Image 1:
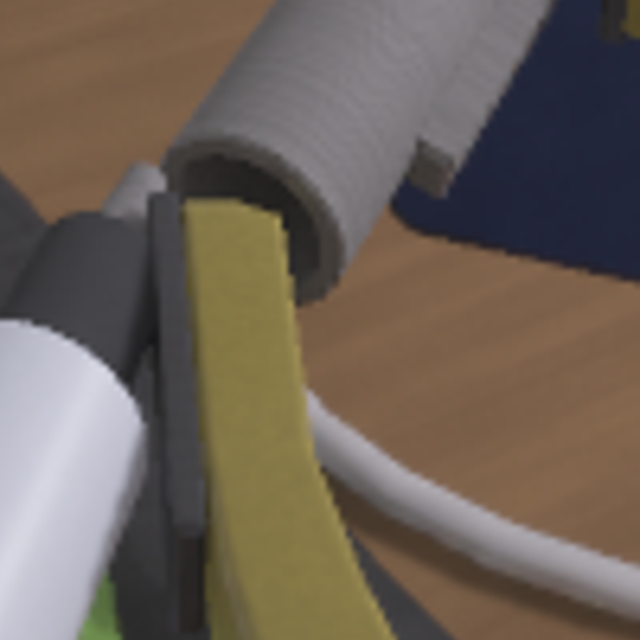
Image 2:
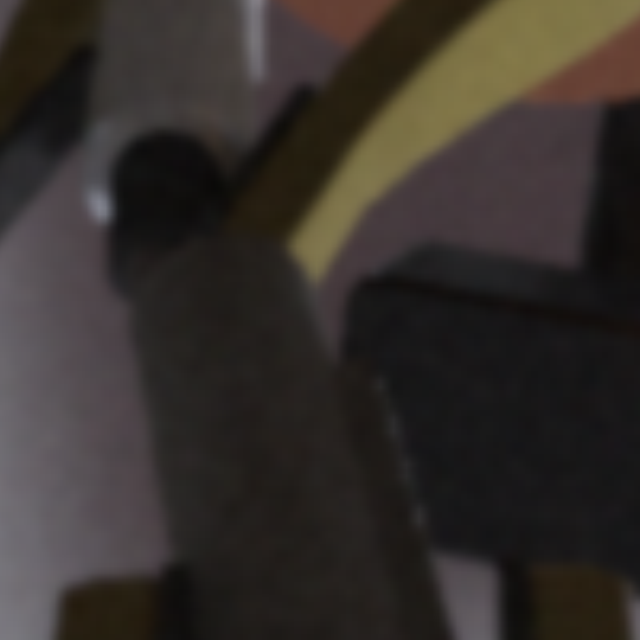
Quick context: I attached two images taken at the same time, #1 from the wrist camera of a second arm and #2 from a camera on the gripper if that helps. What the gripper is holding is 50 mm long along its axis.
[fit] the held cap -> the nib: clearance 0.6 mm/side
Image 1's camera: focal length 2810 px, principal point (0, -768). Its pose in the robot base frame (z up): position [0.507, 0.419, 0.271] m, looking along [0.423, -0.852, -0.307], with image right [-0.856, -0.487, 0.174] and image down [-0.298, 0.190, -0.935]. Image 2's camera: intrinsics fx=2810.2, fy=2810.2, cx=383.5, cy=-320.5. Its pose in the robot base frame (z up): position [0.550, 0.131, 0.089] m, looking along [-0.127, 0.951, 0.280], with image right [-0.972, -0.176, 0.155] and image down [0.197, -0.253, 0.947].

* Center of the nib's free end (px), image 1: (146, 181)
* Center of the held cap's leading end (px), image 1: (246, 223)
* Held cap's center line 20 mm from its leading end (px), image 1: (388, 11)
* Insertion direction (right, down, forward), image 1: [-0.35, 0.33, -0.88]
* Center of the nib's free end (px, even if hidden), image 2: (151, 331)
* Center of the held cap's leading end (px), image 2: (222, 307)
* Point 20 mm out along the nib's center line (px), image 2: (132, 537)
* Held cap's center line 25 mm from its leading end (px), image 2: (288, 599)
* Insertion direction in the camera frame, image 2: [-0.02, -0.37, 0.93]
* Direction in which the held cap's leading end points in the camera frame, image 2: [-0.19, -0.44, 0.88]
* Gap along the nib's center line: 3.8 mm
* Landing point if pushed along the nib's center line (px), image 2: (224, 272)
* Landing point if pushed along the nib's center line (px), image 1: (227, 268)
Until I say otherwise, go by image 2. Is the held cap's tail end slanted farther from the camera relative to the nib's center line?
Yes
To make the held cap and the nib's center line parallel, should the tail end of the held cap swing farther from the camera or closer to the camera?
Closer
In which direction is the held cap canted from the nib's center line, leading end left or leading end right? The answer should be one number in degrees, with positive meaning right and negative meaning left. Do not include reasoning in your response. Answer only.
-10
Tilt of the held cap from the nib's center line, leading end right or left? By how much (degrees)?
Left, 10°
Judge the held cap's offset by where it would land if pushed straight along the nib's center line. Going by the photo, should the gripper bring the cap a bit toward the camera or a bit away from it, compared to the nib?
A bit away from the camera, 4.9 mm.
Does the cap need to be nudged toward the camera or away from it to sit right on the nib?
Away from it
